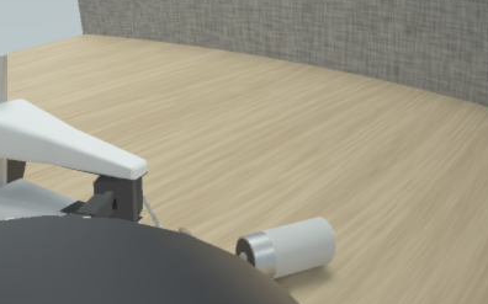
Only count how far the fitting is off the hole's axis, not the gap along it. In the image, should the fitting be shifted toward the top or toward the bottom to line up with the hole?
Toward the bottom
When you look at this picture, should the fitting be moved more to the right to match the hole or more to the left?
left
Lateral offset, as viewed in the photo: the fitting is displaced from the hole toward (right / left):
Right
